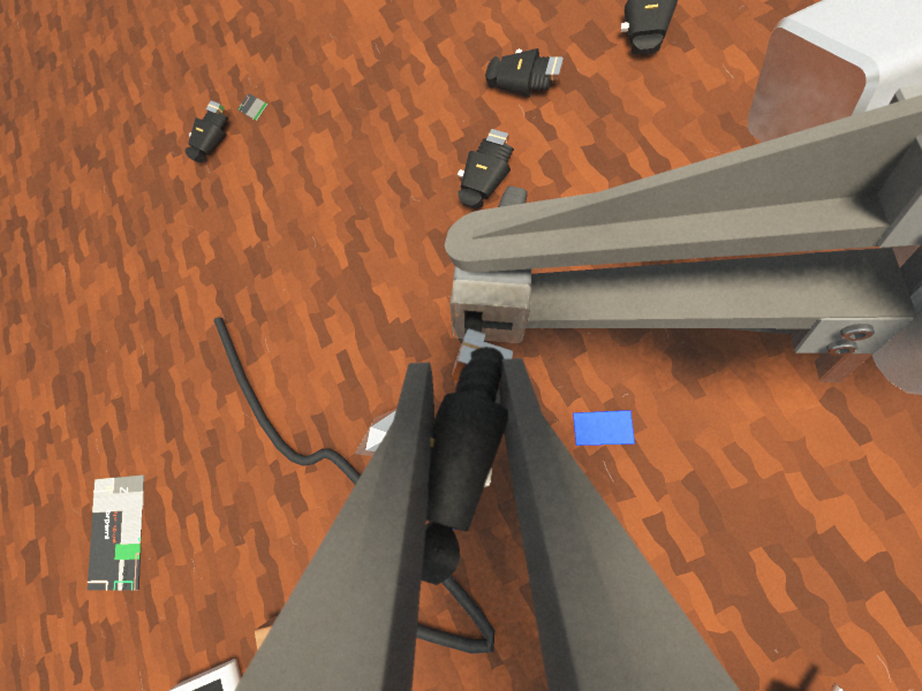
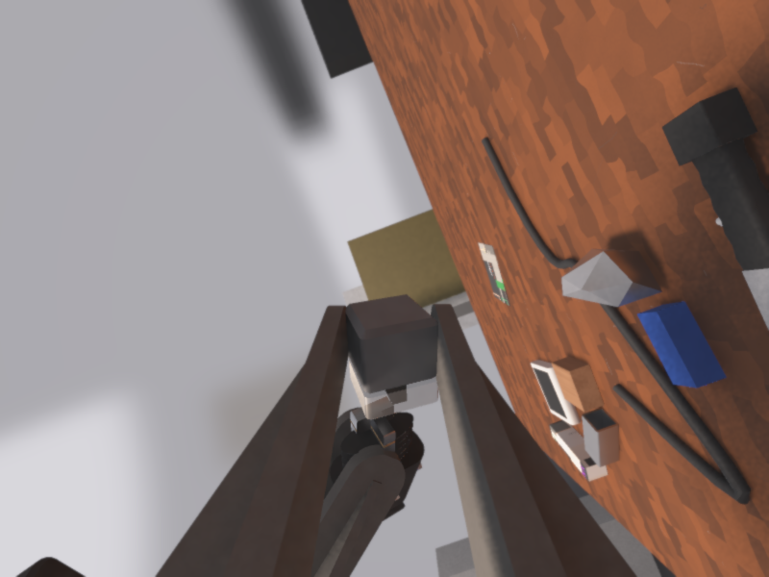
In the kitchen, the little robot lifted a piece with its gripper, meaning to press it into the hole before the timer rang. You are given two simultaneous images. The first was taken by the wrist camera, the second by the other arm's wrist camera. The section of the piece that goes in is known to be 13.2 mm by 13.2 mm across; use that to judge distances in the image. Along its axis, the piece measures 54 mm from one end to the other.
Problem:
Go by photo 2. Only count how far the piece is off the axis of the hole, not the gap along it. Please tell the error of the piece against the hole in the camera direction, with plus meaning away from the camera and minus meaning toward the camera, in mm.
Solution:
-2 mm
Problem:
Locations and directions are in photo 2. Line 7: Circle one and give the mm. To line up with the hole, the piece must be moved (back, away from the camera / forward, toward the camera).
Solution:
Back, away from the camera, 2 mm
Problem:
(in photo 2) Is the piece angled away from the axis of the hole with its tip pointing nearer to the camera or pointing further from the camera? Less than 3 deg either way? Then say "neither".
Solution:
Nearer
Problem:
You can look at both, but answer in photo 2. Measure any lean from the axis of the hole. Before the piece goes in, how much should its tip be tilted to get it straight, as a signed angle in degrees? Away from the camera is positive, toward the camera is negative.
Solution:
+8°
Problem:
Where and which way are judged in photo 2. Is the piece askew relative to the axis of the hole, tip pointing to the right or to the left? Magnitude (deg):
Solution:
3 deg right
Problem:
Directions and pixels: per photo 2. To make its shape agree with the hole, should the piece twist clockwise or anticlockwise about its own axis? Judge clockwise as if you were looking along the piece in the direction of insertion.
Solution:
Anticlockwise
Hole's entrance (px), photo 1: (488, 324)
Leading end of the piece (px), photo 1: (487, 346)
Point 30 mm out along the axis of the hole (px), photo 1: (479, 429)
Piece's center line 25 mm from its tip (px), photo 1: (462, 438)
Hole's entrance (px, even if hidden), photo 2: (391, 388)
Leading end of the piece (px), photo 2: (378, 417)
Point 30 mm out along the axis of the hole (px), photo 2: (395, 464)
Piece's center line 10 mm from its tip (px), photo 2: (378, 439)
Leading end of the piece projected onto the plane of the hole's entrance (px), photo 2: (377, 392)
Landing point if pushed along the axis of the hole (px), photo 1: (490, 316)
